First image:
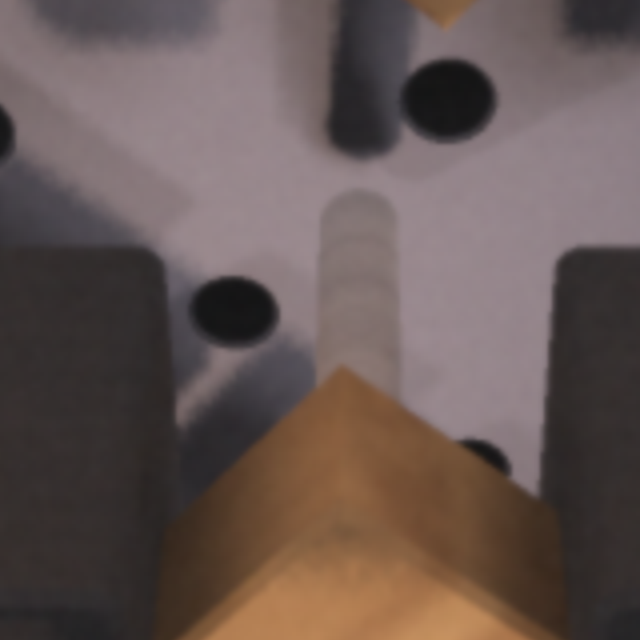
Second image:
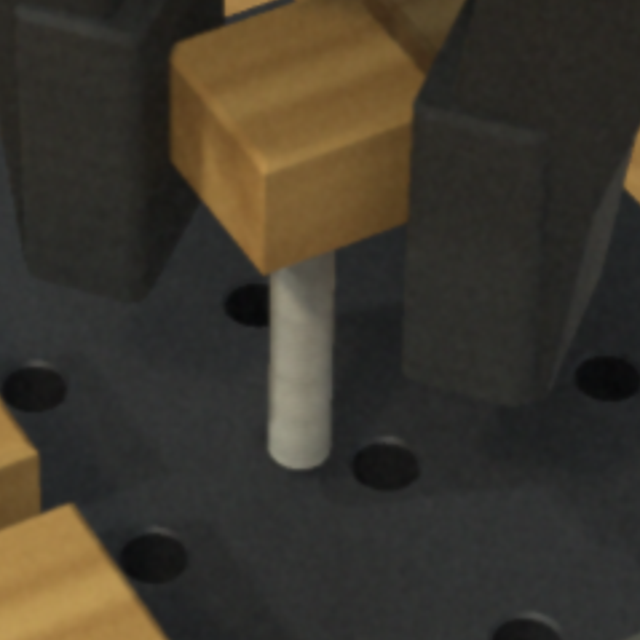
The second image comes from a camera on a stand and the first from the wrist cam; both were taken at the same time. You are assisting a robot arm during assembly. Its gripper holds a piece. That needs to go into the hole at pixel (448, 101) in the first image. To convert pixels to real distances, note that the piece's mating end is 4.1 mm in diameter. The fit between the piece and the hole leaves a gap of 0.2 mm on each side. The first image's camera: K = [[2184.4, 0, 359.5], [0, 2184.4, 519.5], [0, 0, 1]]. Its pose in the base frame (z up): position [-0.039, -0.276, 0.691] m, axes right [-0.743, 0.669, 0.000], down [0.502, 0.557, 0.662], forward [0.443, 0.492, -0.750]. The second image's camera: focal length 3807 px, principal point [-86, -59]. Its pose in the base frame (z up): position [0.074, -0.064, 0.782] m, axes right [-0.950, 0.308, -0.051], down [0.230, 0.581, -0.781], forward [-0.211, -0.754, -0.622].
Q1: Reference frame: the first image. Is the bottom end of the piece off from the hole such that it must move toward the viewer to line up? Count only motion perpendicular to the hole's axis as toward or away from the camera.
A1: yes

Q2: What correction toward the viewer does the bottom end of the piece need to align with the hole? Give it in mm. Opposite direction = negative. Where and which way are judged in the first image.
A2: +4.4

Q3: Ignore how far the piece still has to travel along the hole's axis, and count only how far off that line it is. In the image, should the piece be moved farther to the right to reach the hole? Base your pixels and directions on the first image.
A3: Yes

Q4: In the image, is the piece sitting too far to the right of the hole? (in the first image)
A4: No
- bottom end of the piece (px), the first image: [359, 221]
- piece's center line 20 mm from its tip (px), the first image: [359, 470]
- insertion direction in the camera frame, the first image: [0.00, -0.66, 0.75]
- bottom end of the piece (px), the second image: [299, 446]
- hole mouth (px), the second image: [385, 463]
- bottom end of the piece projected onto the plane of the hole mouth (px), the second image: [298, 491]
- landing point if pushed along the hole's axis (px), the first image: [359, 176]
